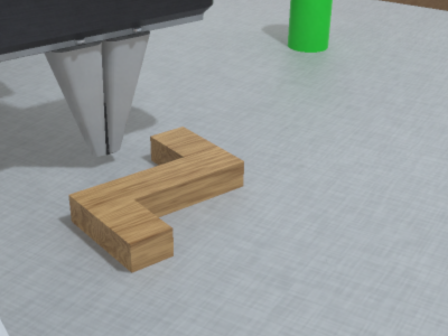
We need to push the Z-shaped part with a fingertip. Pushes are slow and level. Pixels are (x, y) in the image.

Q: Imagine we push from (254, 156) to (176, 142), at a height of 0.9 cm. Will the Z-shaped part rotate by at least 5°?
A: Yes.
